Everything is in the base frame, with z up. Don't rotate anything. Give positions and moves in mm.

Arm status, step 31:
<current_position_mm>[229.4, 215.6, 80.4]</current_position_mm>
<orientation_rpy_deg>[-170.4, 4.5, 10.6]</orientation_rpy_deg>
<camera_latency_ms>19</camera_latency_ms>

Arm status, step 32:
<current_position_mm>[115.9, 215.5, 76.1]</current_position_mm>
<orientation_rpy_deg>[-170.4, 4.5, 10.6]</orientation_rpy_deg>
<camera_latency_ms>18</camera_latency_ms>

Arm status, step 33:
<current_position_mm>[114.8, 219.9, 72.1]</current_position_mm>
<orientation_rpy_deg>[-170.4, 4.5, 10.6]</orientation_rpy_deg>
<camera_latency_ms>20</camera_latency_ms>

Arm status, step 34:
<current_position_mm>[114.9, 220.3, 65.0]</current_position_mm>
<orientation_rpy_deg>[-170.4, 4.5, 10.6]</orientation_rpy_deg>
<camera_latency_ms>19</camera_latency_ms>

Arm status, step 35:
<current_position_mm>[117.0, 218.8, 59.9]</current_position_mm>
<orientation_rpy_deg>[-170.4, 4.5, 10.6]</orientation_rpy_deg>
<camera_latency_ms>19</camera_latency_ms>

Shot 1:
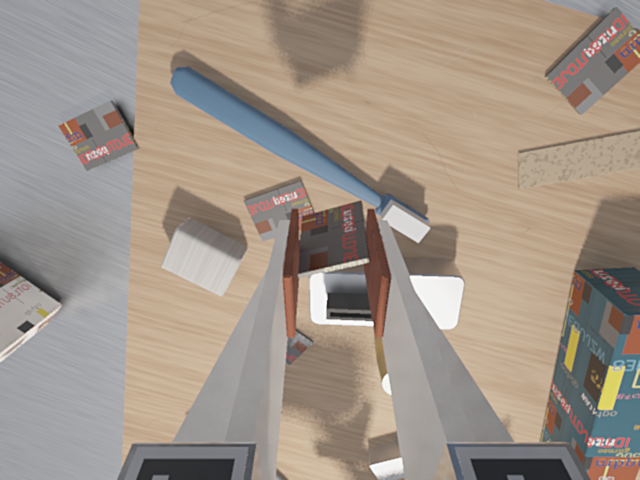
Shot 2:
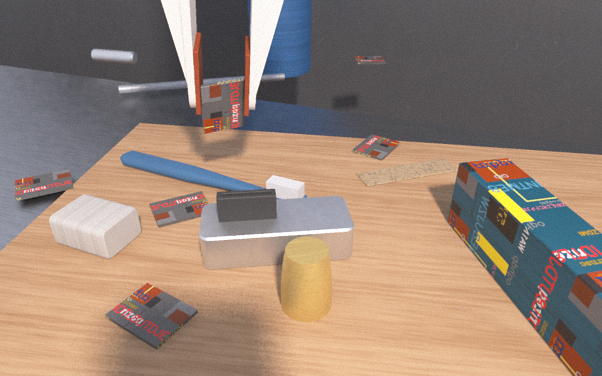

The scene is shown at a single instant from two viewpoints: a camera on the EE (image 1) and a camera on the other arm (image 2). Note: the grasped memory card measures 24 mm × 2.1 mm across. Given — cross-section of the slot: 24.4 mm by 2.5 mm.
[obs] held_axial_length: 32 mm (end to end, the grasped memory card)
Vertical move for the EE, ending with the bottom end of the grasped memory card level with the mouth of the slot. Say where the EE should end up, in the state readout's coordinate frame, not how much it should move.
[117.0, 218.8, 50.1]
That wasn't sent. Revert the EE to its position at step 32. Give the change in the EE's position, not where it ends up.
[-1.1, -3.3, 16.2]
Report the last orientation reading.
[-170.4, 4.5, 10.6]
